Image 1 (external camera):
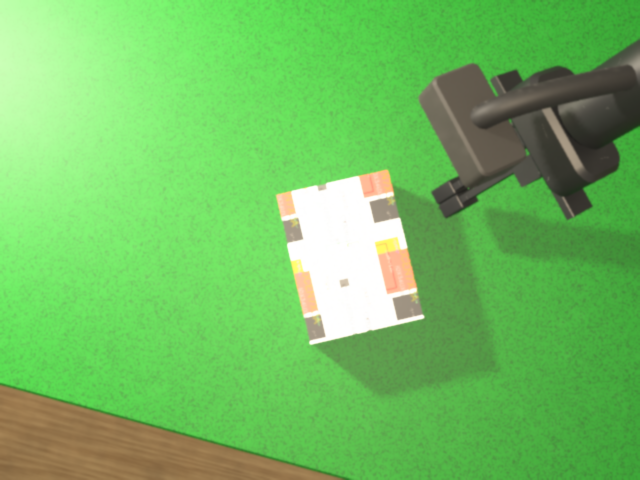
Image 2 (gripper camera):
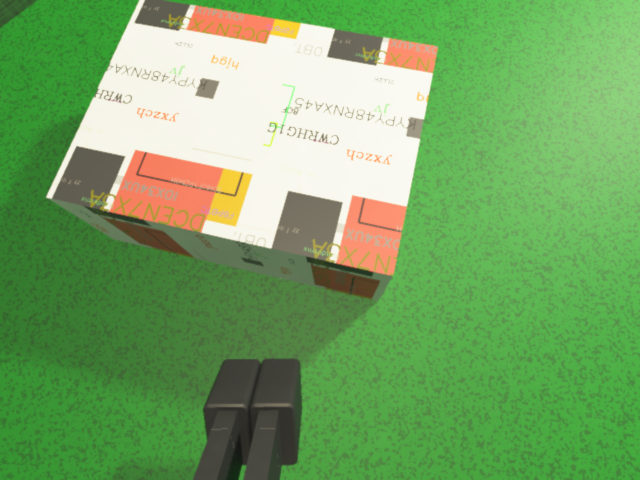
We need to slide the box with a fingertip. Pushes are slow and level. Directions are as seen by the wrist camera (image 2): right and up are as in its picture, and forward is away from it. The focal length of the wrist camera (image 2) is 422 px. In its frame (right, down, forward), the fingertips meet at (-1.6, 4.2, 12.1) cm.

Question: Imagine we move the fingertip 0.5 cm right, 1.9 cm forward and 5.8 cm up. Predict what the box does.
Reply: It slides, and turns counterclockwise by about 15° (seen from above).
